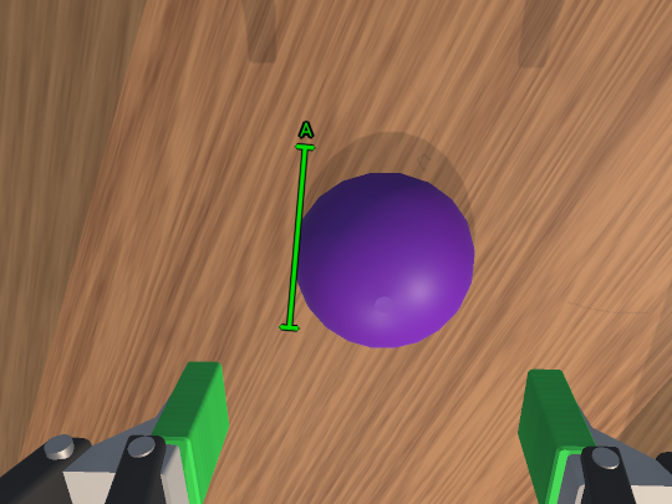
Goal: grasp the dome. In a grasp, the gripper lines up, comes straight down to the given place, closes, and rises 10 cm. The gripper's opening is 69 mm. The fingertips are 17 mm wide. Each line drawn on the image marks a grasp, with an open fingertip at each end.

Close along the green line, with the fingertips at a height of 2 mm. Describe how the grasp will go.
A finger catches its edge, and pushes it aside.
